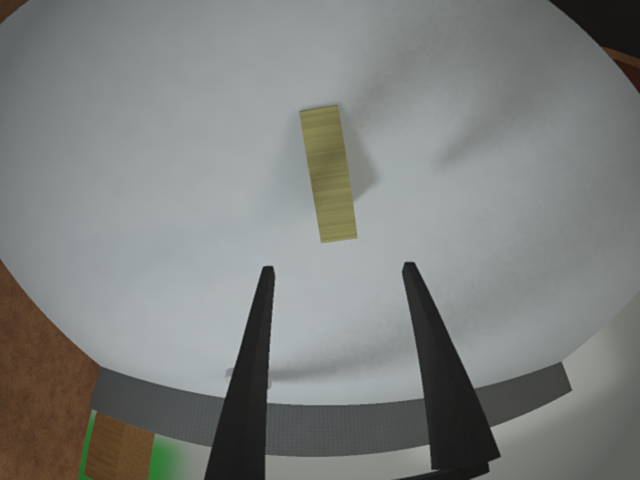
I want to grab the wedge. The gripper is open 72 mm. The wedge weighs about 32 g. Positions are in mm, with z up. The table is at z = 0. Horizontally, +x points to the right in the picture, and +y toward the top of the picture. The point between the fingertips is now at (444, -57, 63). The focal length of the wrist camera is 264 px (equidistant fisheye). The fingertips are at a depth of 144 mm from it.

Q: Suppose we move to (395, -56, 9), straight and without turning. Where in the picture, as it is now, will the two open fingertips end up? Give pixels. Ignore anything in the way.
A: (217, 213) and (315, 209)

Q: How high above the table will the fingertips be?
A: 9 mm

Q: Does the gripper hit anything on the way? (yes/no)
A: yes

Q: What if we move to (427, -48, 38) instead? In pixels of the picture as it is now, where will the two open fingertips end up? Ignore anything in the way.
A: (249, 229) and (368, 226)

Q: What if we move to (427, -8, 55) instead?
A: (229, 187) and (384, 182)

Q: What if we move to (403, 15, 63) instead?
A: (164, 153) and (335, 138)

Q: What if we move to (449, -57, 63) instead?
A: (283, 271) and (410, 266)

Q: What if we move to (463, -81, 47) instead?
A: (309, 276) and (415, 272)

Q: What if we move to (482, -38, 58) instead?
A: (344, 238) and (467, 235)

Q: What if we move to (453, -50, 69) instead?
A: (289, 271) and (424, 266)

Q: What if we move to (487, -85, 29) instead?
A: (343, 259) and (436, 256)
